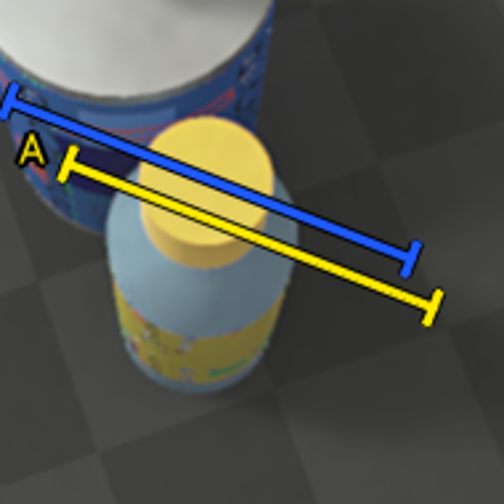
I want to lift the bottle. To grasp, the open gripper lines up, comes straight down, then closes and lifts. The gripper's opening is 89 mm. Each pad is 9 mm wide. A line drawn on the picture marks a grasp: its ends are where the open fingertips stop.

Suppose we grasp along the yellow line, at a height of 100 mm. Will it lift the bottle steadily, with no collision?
Yes.
